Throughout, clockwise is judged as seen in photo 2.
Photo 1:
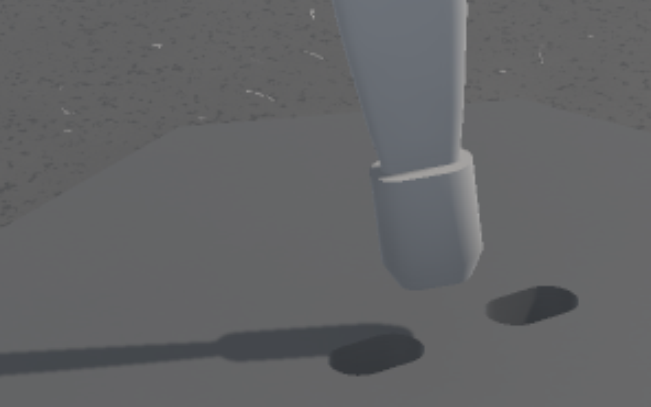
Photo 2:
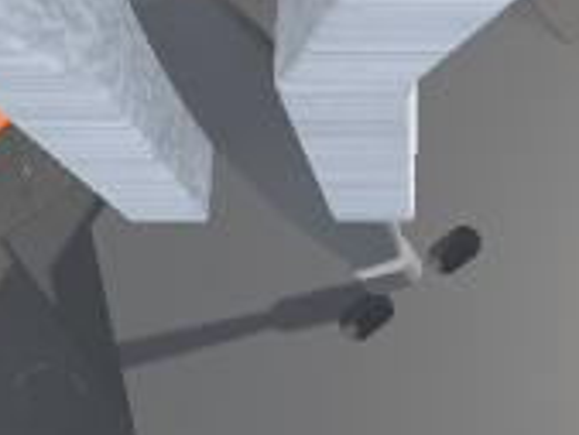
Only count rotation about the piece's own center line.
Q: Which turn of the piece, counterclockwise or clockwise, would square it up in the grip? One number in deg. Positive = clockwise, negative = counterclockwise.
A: +13.3

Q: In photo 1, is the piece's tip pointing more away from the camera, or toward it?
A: Away
